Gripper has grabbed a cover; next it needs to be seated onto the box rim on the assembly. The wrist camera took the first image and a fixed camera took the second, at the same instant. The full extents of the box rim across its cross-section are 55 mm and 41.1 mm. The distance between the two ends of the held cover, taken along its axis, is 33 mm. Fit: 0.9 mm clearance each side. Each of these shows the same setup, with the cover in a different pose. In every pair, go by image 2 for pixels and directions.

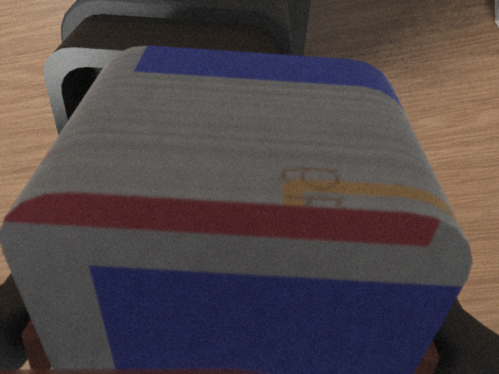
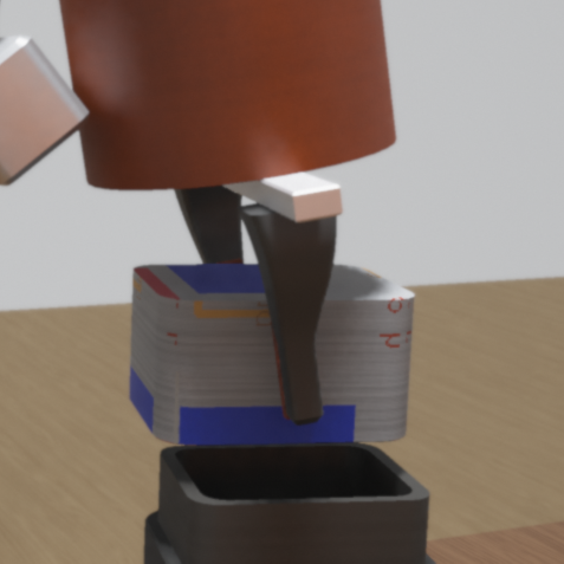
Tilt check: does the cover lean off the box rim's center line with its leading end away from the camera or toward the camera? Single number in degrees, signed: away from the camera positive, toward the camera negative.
0

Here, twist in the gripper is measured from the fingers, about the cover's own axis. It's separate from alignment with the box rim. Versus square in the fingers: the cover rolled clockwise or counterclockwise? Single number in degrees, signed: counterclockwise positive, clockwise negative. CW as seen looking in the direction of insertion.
0

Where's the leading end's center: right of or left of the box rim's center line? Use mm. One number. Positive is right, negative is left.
-7

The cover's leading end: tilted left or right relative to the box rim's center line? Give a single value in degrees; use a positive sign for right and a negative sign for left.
0

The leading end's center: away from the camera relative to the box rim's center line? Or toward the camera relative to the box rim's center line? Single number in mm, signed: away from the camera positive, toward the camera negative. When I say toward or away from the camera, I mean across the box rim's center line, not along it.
13
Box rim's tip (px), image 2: (289, 471)
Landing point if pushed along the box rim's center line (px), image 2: (260, 451)

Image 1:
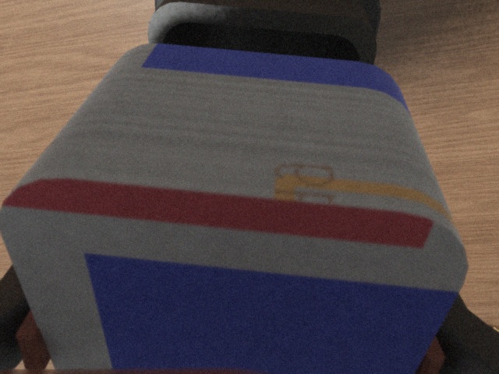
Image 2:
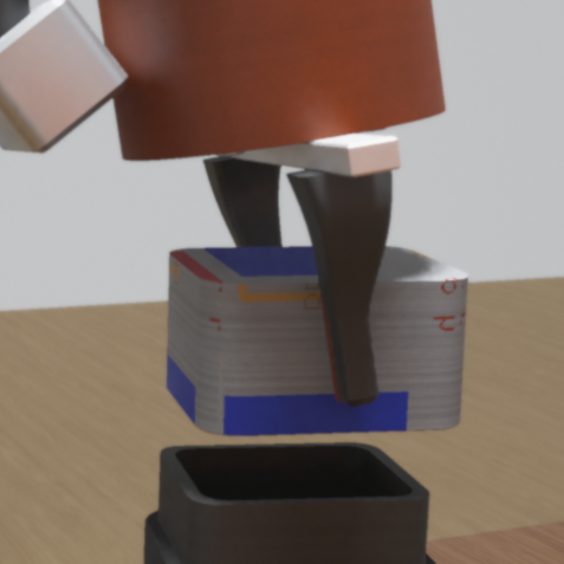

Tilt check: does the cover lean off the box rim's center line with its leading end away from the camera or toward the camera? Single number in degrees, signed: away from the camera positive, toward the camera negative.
0

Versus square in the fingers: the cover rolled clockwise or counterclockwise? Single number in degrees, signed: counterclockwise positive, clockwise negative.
0

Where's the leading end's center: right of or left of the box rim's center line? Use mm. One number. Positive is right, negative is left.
3

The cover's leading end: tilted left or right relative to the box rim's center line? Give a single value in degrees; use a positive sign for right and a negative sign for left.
1

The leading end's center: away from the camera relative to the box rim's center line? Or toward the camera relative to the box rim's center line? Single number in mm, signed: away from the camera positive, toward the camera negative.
1
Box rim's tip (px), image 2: (289, 471)
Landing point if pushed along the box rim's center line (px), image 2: (303, 470)

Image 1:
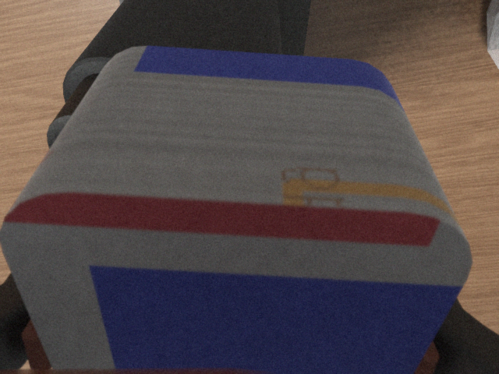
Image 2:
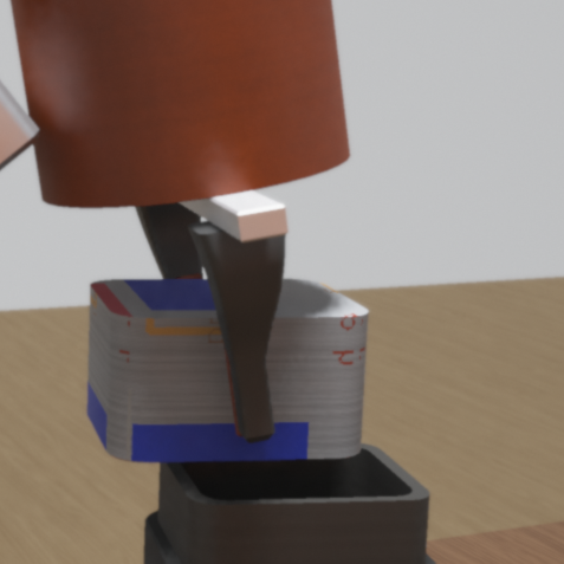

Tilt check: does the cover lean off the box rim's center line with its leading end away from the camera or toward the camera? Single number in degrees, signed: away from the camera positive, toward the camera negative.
0

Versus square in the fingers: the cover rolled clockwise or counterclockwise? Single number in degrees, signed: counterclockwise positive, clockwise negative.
0

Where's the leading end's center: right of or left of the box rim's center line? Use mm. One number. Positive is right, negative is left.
-17

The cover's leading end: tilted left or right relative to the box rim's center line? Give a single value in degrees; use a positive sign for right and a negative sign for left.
0

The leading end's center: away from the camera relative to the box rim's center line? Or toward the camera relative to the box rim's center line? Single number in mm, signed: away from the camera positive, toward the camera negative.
11
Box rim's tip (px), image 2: (289, 471)
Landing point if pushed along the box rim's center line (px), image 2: (217, 451)

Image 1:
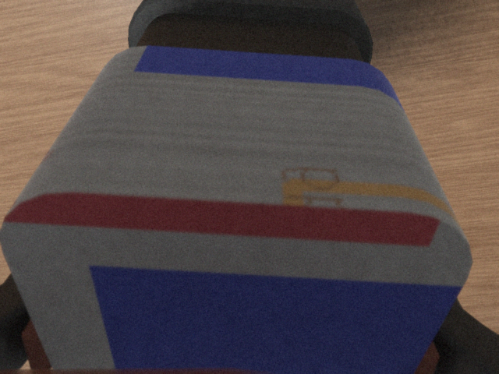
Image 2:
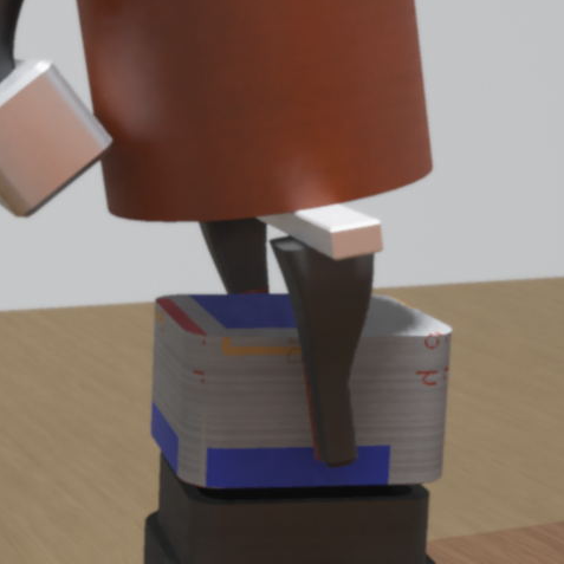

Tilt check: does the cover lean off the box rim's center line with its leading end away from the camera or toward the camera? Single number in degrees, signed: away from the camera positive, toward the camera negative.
0

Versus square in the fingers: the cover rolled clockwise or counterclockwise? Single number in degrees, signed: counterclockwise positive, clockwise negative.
0

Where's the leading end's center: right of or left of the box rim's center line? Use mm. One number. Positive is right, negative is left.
0

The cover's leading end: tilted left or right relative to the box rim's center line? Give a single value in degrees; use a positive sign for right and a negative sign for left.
0

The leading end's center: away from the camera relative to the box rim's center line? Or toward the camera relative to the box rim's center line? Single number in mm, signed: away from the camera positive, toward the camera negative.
0
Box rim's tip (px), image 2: (289, 471)
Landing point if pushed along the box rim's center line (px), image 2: (289, 471)

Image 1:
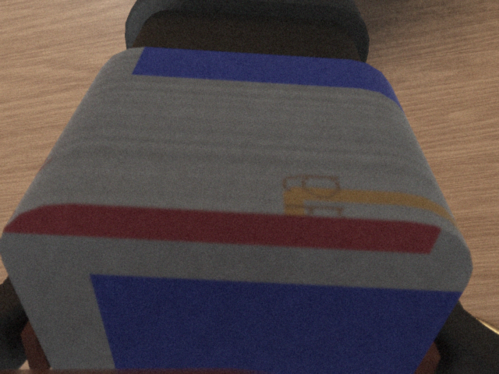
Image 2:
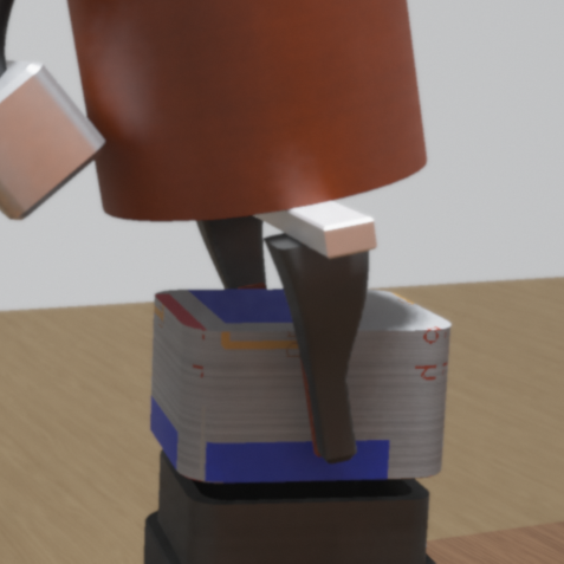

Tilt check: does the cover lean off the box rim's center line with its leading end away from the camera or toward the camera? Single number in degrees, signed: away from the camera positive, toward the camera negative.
0

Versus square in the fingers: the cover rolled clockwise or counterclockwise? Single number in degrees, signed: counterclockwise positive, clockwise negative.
0

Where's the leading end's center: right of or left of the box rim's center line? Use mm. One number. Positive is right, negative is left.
0

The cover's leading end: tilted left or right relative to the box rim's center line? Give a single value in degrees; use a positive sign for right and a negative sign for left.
0

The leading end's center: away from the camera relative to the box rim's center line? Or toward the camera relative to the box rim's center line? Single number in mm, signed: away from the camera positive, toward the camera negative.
0
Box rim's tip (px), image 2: (289, 471)
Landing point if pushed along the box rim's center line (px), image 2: (288, 470)
